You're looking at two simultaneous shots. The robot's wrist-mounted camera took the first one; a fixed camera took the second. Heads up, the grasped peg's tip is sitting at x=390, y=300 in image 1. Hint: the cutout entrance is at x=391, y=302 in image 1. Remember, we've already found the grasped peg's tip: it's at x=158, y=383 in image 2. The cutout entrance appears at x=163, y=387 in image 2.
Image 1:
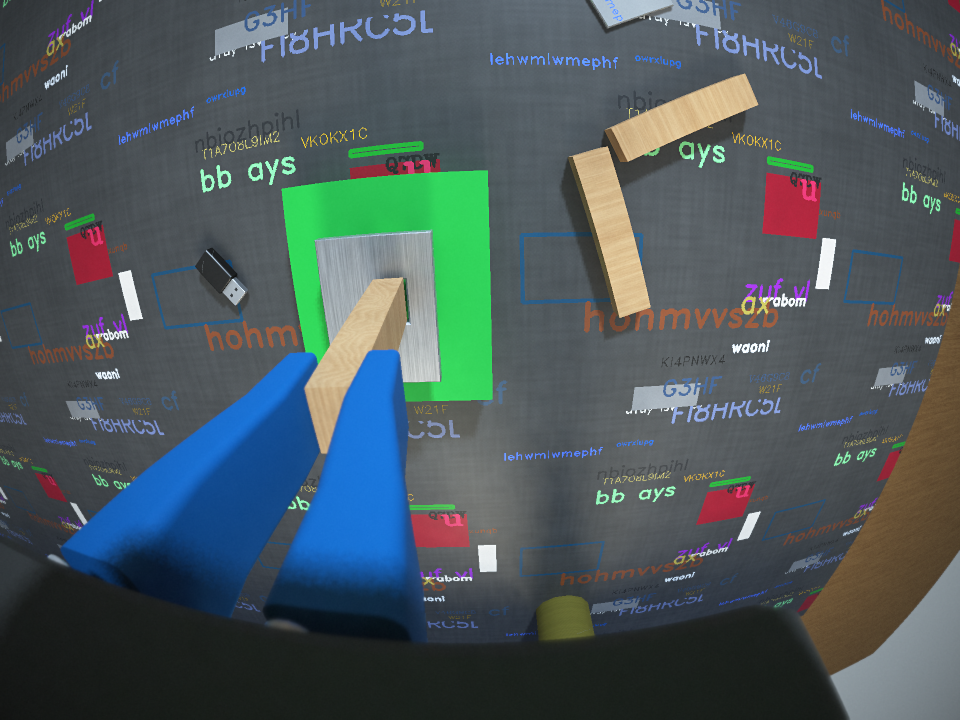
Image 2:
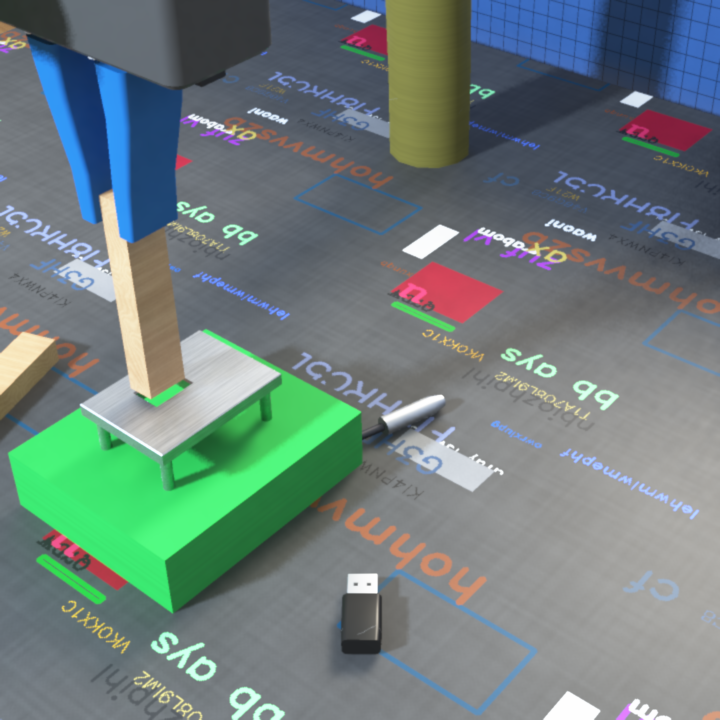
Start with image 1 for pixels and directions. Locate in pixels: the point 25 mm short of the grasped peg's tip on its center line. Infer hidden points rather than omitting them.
x=380, y=321
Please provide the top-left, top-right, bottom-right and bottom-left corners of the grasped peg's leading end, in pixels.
x=372, y=279, x=403, y=277, x=407, y=320, x=377, y=322
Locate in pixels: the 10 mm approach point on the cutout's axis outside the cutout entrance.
x=387, y=309
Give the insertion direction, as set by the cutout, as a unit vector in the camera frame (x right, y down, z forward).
[0.00, -0.42, 0.91]
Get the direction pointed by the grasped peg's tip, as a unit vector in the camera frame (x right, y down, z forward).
[-0.04, -0.44, 0.90]
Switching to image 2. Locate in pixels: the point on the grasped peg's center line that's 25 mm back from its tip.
x=150, y=333
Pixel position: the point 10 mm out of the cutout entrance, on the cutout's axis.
x=160, y=369
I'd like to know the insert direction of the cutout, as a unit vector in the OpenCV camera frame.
[0.02, 0.80, 0.60]
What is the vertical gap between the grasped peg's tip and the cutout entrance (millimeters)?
3.8 mm
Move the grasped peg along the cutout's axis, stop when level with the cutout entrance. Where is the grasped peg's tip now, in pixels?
x=159, y=390
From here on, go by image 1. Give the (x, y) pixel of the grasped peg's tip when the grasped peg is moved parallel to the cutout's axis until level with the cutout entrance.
x=391, y=297
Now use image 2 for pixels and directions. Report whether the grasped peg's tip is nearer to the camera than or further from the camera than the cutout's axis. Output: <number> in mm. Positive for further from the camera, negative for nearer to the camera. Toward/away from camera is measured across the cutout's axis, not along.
-1.2
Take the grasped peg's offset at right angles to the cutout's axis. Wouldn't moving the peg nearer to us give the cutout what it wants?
No
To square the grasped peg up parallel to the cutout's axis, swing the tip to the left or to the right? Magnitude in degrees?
0°
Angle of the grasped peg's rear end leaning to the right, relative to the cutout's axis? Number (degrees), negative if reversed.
0
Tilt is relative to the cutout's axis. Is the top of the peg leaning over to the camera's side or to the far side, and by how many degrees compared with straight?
To the far side, 3 degrees.
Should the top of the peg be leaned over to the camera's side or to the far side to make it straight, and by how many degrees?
To the camera's side, 3 degrees.
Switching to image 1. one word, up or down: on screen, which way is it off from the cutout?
up
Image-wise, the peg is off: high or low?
High
